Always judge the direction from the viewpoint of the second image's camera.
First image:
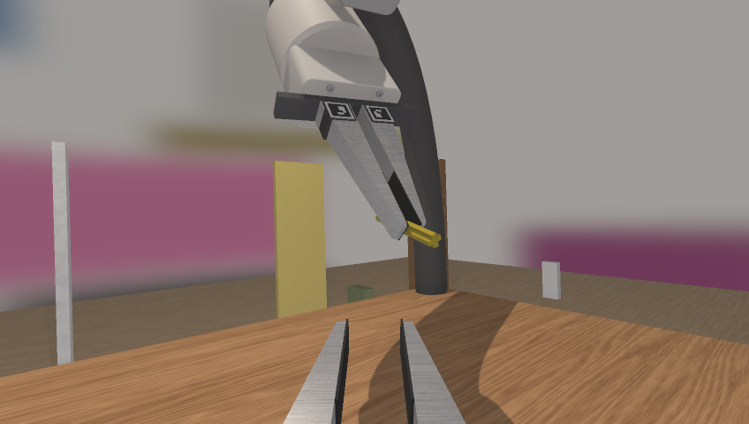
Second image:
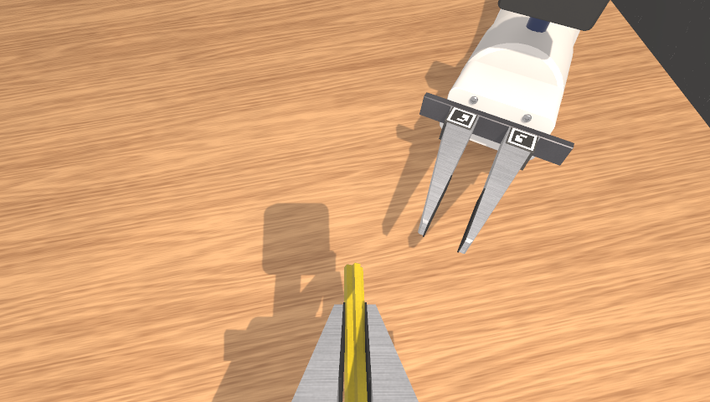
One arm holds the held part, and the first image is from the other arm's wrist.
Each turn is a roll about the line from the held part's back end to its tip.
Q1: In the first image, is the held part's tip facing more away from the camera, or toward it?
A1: toward
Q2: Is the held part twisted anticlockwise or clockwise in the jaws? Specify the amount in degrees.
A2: clockwise, 25°
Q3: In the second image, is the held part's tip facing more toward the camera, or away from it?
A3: away
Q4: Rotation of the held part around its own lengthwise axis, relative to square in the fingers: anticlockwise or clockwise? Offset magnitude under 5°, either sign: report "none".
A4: clockwise
